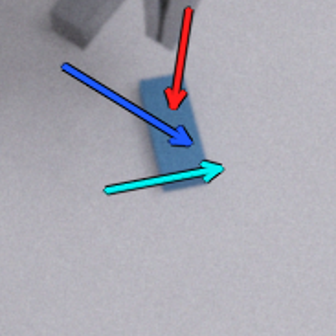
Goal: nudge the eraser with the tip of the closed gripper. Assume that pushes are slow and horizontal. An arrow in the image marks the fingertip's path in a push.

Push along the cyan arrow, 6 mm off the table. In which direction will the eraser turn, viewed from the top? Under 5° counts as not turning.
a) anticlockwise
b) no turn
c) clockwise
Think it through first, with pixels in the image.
The push goes from [107, 190] to [219, 168].
In the image, it goes mostly right.
The center of mass is at [173, 131].
The push's line passes below the center of mass.
Pushing right, below the center of mass, turns it counterclockwise.
Answer: a
